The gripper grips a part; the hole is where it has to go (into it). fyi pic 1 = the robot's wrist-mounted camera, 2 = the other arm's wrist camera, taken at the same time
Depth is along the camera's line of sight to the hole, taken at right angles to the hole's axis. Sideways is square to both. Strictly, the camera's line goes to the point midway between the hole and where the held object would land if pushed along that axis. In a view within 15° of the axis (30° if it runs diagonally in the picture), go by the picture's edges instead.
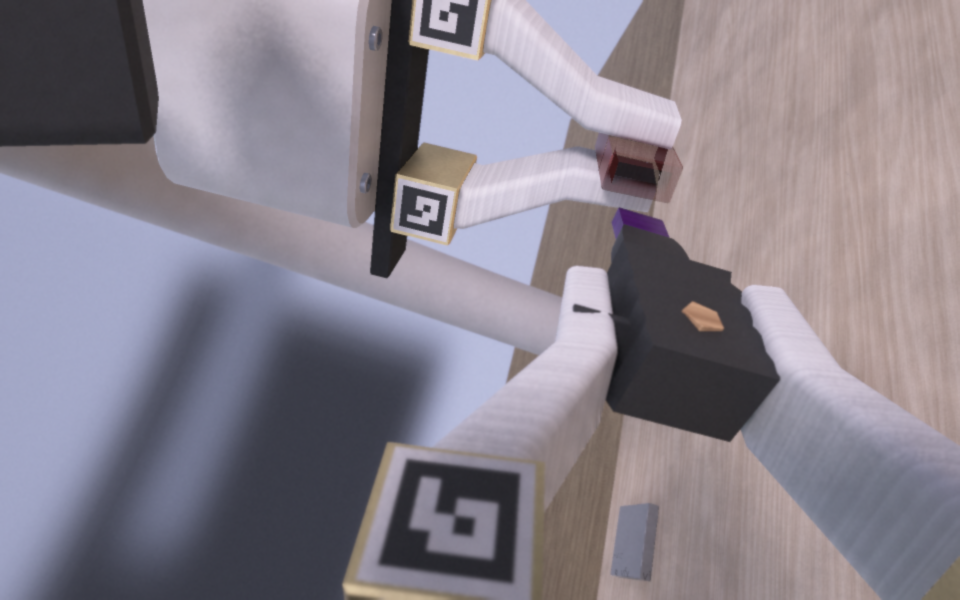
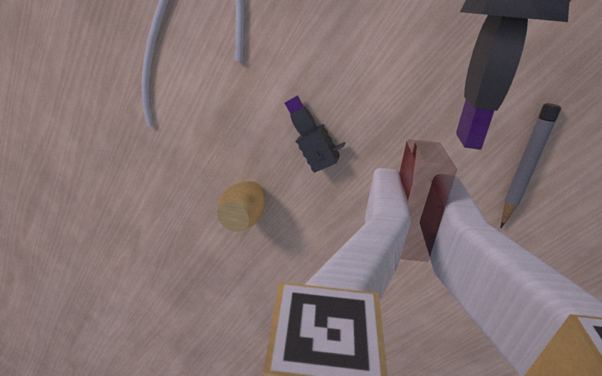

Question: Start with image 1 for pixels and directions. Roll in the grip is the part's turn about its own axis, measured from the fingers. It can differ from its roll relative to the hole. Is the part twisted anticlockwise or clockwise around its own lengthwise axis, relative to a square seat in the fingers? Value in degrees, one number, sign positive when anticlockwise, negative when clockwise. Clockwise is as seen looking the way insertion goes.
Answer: -12.6

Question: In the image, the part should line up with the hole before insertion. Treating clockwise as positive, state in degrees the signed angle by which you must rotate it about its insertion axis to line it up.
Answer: -6.1°

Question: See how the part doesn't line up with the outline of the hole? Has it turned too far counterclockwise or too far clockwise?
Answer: clockwise

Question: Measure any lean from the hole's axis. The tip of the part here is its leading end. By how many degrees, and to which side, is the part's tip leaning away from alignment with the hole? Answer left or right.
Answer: 1.6 degrees, left

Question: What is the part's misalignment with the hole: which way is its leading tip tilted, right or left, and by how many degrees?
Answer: Left, 1.6 degrees

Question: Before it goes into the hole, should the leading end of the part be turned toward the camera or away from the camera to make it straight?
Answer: away

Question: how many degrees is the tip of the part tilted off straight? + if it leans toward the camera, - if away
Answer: +2.0°

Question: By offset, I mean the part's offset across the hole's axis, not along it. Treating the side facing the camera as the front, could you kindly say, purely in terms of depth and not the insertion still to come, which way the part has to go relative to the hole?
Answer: Toward the front

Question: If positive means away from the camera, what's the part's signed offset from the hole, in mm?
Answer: +8 mm

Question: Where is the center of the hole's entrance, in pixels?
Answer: [641, 178]

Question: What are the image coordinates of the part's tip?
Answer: [636, 220]

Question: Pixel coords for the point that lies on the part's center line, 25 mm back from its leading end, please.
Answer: [655, 278]

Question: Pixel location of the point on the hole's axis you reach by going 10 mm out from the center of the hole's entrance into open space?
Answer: [647, 196]

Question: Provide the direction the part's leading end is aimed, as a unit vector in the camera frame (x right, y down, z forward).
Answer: [0.07, -0.57, 0.82]

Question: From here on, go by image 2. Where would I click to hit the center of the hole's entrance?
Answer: [430, 152]

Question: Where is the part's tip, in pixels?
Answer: [467, 141]

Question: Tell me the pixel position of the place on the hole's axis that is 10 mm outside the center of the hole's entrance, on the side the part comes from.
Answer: [440, 114]

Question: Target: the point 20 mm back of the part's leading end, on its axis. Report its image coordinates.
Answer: [493, 58]

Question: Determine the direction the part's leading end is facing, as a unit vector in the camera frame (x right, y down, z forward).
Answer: [-0.08, 0.88, 0.46]

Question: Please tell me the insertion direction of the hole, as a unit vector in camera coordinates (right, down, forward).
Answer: [-0.07, 0.87, 0.49]

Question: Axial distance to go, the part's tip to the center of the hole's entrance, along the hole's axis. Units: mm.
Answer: 3 mm

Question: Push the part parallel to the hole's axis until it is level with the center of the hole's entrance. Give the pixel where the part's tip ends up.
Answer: [464, 153]

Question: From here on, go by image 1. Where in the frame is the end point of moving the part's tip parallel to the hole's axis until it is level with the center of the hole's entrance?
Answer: [635, 214]
